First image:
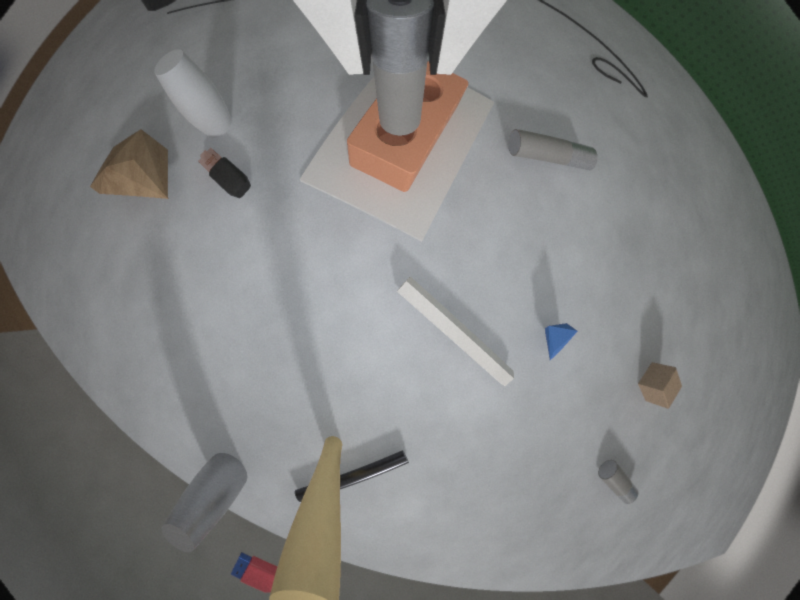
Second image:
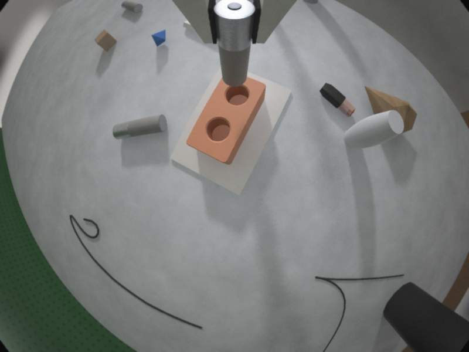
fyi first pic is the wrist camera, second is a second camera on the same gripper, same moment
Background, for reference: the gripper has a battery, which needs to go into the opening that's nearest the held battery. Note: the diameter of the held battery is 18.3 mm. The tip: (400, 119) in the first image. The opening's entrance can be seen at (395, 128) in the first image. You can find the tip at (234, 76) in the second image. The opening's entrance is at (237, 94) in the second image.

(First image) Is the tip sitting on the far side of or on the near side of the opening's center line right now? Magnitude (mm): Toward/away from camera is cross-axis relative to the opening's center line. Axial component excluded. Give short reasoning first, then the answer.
The first image: tip at (400, 119), opening at (395, 128)
The second image: tip at (234, 76), opening at (237, 94)
Let g be the gap along the axis, d the offset away from the first image's camera, and s the offset to the right in the first image
s ≈ 1.1 mm
In the first image it looks 4.6 mm out along the axis: 0.54 g + 0.84 d - 0.01 s = 4.6
In the second image it looks 14.0 mm out along the axis: 0.45 g - 0.84 d + 0.3 s = 14.0
Solving: g = 18.5 mm, d = -6.4 mm
=> 6.4 mm to the near side
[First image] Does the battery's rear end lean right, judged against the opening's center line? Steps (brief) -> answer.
Tip at (400, 119)
50 mm back along its center line: (400, 36)
If it were straight, that would be at (418, 37)
The difference has a component of 18.0 px left
At about 3.27 px/mm, that's 18.0 / 3.27 = 5.5 mm
Its rear end leans asin(5.5 / 50) = 6° that way, so its tip points right
=> No
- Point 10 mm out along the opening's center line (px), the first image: (397, 117)
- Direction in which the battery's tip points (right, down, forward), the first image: [0.00, 0.00, 1.00]
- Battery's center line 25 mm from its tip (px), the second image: (234, 56)
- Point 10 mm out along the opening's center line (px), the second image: (235, 89)
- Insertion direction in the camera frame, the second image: [0.11, 0.00, 0.99]
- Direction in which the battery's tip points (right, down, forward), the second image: [0.00, 0.00, 1.00]
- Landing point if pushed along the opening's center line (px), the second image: (236, 87)
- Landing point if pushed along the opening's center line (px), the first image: (395, 138)
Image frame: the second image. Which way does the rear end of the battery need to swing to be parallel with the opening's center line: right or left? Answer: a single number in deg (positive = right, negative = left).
-6
